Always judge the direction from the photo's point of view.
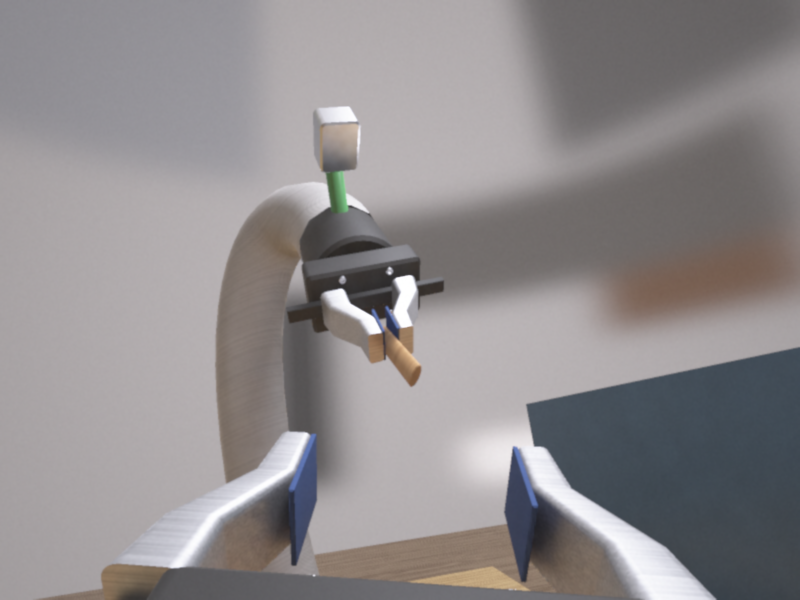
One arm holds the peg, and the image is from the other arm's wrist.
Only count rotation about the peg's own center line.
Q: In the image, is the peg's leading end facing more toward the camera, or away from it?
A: toward
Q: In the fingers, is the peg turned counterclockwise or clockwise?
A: clockwise
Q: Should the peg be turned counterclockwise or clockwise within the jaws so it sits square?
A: counterclockwise
